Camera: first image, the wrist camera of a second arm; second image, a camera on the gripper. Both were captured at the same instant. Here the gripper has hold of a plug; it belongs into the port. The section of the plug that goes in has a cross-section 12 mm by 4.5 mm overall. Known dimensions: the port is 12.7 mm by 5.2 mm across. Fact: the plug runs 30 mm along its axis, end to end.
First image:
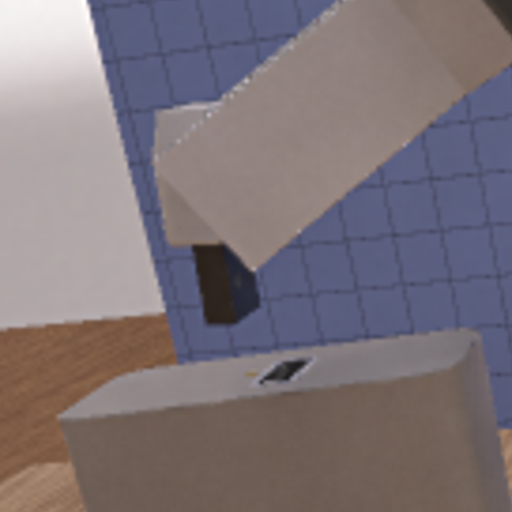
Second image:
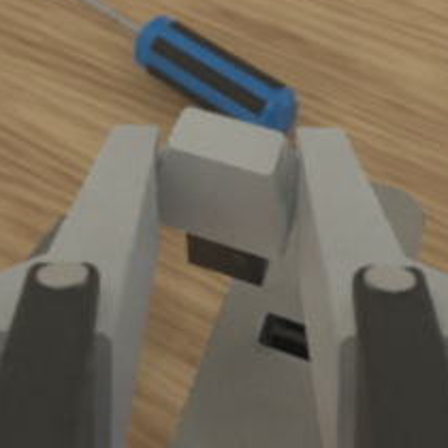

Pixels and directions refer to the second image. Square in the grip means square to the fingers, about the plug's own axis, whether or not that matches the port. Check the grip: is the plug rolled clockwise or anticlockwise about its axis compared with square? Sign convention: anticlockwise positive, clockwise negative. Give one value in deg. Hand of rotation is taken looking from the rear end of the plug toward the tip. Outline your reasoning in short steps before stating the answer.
Across its tip, its midline runs from [192, 250] to [266, 274]
Square in the fingers, that would run from [189, 262] to [267, 262]
So it's rolled about 18° clockwise
So: -18
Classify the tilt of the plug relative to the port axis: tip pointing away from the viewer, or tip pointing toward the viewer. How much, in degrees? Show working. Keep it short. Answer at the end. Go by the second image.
If it were straight, the plug would be seen about 33° from end-on
It's seen about 29° from end-on
Its rear end leans 33 - 29 = 4° toward the viewer, so its tip points away from the viewer
So: 4 deg away
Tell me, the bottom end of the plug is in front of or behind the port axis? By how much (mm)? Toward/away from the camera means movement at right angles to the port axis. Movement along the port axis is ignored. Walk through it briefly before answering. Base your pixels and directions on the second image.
The second image: tip at [228, 262], port at [301, 341]
The first image: tip at [234, 316], port at [285, 371]
Let g be the gap along the axis, d the offset away from the second image's camera, and s the offset to the right in the second image
s ≈ -11.6 mm
In the second image it looks 8.9 mm out along the axis: 0.49 g + 0.87 d + 0.06 s = 8.9
In the first image it looks 9.1 mm out along the axis: 0.98 g + 0.01 d + 0.21 s = 9.1
Solving: g = 11.7 mm, d = 4.4 mm
So: 4.4 mm behind
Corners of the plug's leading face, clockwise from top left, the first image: [205, 327], [231, 308], [261, 306], [236, 325]
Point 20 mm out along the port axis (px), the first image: [255, 244]
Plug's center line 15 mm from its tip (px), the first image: [216, 213]
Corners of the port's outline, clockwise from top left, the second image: [266, 311], [345, 338], [337, 372], [256, 343]
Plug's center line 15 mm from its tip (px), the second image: [227, 204]
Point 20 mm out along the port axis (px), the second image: [307, 261]
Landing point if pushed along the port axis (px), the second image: [228, 307]
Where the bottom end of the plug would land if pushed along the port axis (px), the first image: [252, 394]
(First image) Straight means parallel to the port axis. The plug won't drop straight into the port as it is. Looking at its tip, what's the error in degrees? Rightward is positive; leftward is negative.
-4°
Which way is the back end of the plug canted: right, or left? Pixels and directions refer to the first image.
It's canted right.
